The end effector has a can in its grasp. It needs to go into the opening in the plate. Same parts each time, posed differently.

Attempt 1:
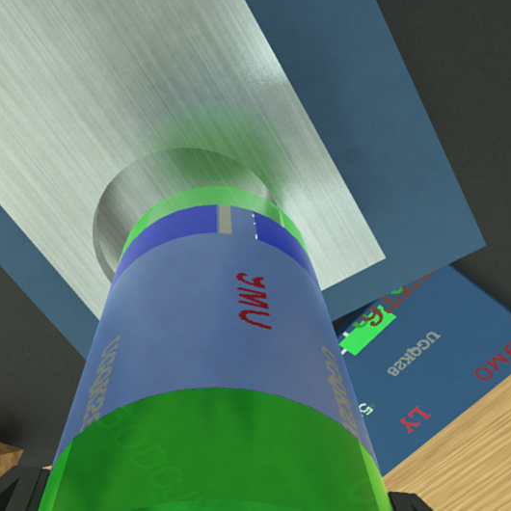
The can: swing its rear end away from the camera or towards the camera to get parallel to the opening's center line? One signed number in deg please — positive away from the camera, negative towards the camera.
0

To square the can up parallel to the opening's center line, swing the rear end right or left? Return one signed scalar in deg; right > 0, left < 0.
0

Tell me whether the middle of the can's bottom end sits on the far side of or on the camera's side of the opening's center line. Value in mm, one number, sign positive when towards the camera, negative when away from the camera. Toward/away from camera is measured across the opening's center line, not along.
4

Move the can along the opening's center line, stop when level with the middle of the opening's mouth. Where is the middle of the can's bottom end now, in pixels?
(215, 228)

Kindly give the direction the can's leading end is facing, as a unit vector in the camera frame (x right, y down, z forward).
[0.00, -0.45, 0.89]

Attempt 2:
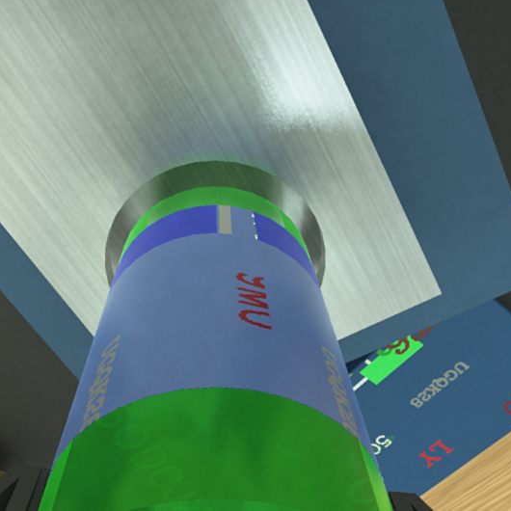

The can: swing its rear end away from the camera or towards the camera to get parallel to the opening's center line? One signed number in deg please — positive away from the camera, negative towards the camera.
0

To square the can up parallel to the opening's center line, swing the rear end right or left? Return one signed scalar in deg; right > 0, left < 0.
0

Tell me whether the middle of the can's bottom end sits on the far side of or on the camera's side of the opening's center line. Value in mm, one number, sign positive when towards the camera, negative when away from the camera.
0

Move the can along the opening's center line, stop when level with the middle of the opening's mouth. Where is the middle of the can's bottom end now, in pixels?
(215, 266)

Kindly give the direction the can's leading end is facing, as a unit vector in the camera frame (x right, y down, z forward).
[0.00, -0.45, 0.89]

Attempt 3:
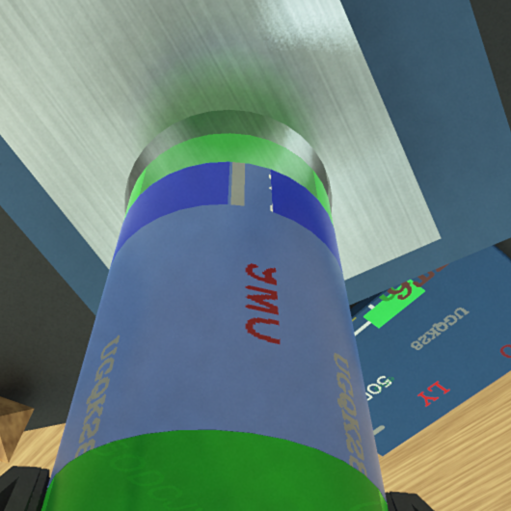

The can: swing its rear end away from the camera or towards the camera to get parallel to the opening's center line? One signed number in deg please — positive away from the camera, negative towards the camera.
-8

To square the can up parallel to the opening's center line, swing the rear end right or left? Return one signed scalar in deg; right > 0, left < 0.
2

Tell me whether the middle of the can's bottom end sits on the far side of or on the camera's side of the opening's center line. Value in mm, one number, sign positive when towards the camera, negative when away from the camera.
8

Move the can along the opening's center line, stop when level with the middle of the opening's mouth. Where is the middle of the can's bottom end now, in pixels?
(228, 184)

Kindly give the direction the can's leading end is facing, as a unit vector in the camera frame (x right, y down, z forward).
[0.05, -0.64, 0.76]
